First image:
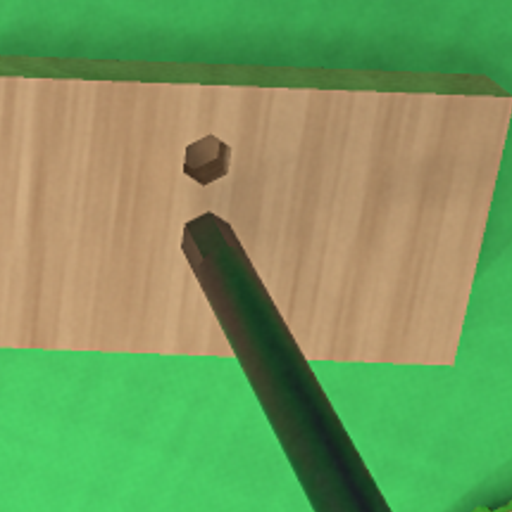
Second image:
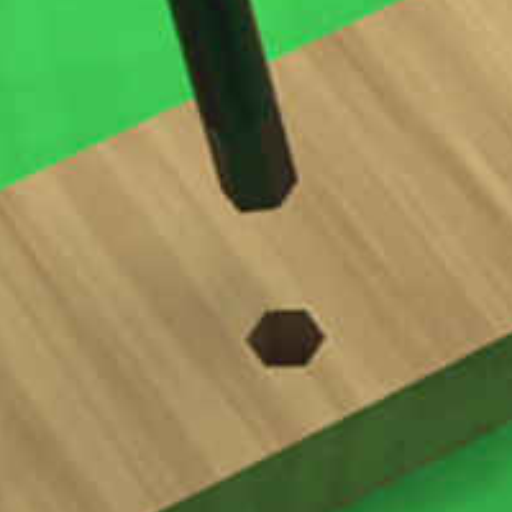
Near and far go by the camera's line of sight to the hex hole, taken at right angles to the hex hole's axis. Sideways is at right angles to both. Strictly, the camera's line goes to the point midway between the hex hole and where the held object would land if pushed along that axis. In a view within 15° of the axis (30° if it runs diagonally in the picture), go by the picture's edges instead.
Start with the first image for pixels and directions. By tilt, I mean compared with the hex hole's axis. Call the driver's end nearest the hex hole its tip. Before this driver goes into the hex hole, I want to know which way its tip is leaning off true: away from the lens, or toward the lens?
Toward the lens

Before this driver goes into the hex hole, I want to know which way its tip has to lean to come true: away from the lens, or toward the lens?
Away from the lens

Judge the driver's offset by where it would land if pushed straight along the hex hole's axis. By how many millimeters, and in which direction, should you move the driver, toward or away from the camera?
3.6 mm toward the camera

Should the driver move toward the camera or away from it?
toward

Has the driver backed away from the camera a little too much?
Yes

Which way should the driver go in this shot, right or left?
It should go right.

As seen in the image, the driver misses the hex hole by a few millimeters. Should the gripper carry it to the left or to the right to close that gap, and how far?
To the right, 4.7 mm

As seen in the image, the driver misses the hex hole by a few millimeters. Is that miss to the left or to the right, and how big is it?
To the left, 4.7 mm
